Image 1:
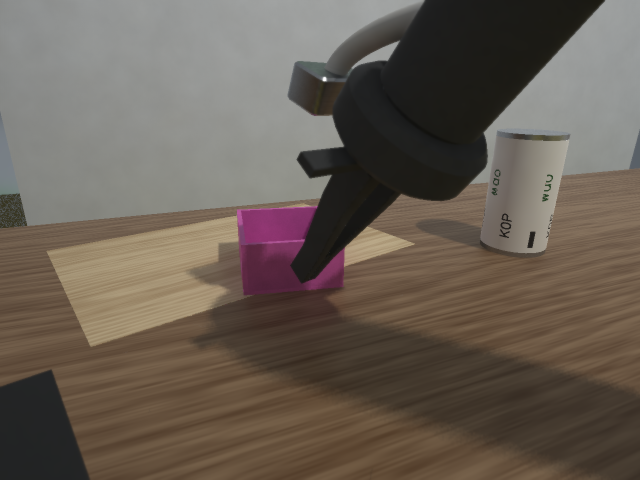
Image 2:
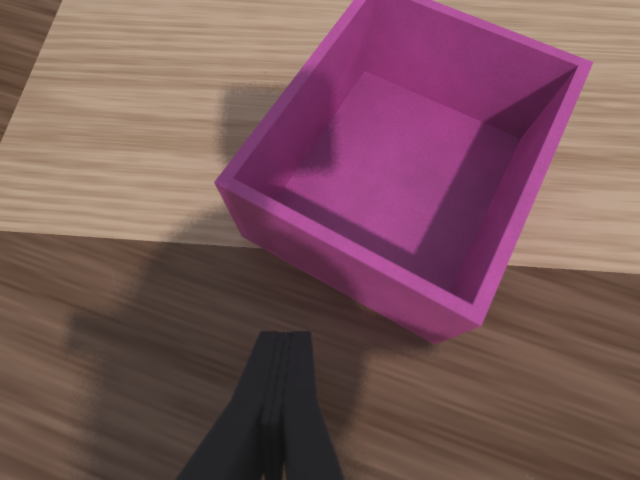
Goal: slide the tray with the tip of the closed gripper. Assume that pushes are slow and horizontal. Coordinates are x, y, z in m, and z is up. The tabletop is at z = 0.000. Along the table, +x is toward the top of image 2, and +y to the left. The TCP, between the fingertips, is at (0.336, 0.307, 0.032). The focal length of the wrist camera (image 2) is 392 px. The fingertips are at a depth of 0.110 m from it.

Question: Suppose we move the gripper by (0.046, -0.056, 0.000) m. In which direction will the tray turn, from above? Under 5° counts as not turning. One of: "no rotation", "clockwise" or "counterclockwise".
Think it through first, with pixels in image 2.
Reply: The push goes from (286, 357) to (464, 210).
In image 2, it goes mostly right.
The center of mass is at (399, 164). Projected to the push's height, it's at (408, 141).
The push's line passes below the center of mass.
Pushing right, below the center of mass, turns it counterclockwise.
Answer: counterclockwise

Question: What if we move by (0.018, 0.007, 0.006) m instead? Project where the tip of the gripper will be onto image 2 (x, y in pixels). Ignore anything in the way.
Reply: (260, 290)
